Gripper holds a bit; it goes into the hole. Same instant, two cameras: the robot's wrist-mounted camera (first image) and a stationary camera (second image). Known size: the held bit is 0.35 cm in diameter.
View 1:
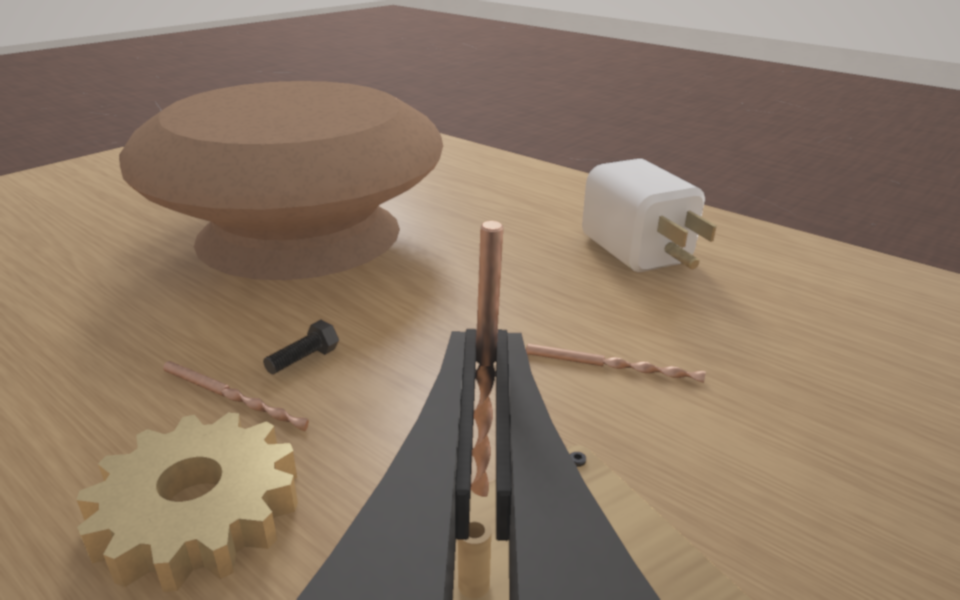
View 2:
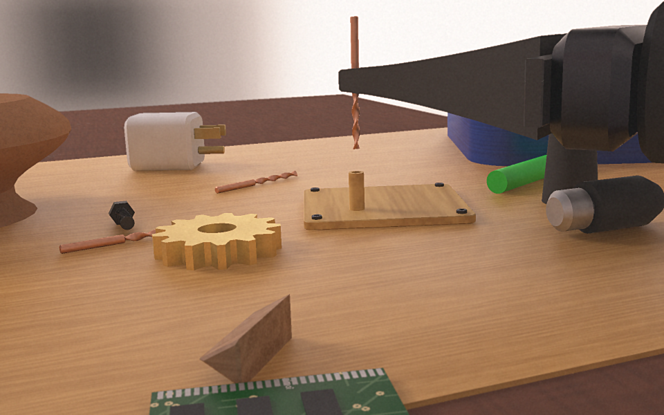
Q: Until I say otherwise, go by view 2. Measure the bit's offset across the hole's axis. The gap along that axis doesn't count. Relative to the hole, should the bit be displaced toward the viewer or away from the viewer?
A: Toward the viewer
